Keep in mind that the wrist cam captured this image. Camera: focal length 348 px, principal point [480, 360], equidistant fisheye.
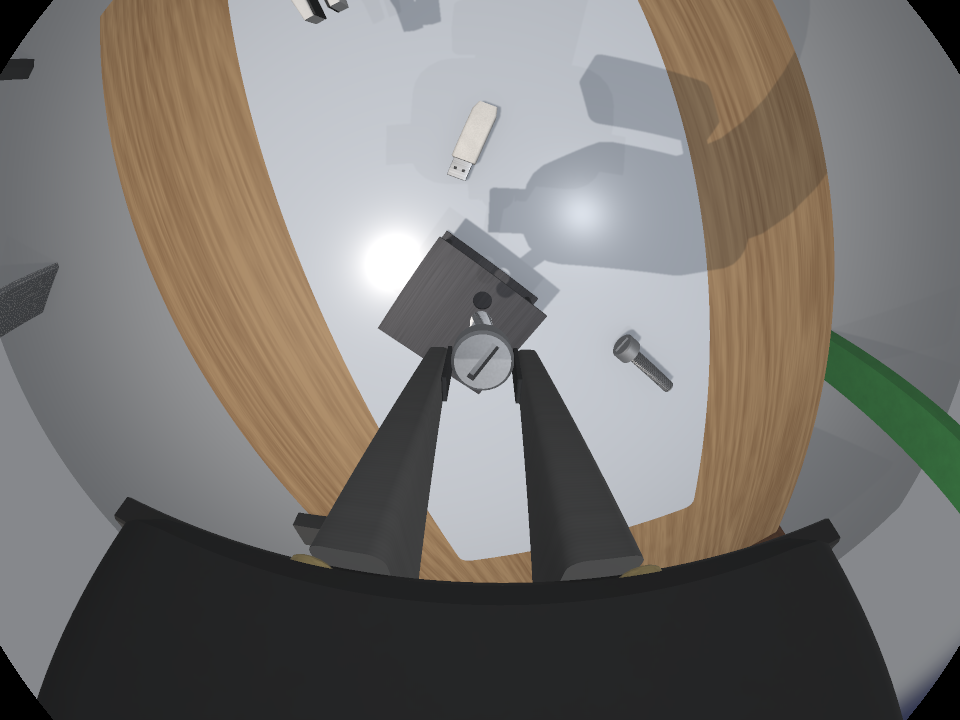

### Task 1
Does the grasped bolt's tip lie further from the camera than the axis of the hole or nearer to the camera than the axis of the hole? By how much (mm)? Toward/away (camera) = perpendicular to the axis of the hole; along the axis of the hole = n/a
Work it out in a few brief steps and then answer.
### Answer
Tip at [480, 320], hole at [482, 300]
Gap along the axis ≈ 35.2 mm
Pushed straight in, it lands at [481, 299]
Its miss has a component of 0.9 px nearer to the camera
Scale that way ≈ 1.71 px/mm
Offset = 0.9 / 1.71 = 0.5 mm
Answer: Nearer, 0.5 mm

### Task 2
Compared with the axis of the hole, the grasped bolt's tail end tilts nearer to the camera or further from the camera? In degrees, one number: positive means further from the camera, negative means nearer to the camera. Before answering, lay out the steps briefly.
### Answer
Tip at [480, 320]
50 mm back along its center line: [482, 351]
If it were straight, that would be at [479, 371]
The difference has a component of 19.6 px nearer to the camera
At about 2.71 px/mm, that's 19.6 / 2.71 = 7.2 mm
Its tail end leans asin(7.2 / 50) = 8° that way, so its tip points further from the camera
Answer: -8

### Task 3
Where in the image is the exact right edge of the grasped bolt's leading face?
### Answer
[491, 321]

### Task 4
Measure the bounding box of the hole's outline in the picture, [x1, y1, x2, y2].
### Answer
[472, 291, 491, 309]

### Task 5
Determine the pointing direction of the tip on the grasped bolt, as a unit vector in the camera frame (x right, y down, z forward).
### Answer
[-0.01, -0.31, 0.95]

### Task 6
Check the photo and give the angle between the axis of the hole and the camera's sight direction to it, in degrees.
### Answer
16°
